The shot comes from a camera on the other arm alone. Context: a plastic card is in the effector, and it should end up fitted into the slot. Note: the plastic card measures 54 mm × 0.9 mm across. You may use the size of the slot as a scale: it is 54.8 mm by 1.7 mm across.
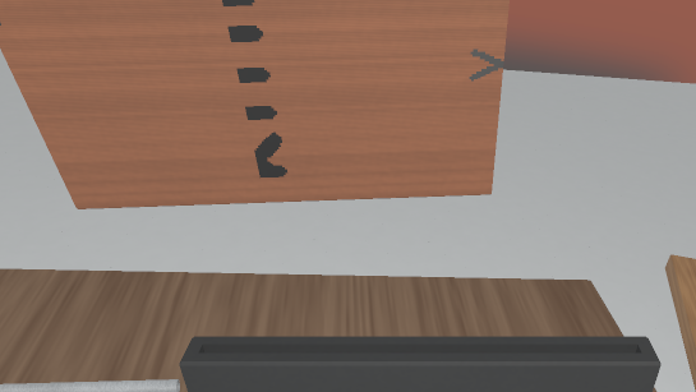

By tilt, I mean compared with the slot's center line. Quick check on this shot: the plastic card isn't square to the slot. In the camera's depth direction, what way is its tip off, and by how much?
Away from the camera, 7°
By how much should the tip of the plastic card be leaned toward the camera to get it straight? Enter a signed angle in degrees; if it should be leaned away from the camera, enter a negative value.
7°
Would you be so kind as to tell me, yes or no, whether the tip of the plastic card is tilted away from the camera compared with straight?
Yes
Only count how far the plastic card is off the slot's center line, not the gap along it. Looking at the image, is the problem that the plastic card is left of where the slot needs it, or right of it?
It's left of it.
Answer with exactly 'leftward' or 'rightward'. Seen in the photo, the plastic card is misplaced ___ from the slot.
leftward
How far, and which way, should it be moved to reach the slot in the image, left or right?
15.3 mm right
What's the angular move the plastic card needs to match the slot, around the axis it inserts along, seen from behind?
3 degrees clockwise
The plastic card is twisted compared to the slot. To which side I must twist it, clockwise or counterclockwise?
Clockwise
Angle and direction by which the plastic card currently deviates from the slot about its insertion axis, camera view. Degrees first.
3° counterclockwise
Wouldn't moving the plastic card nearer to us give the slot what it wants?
Yes
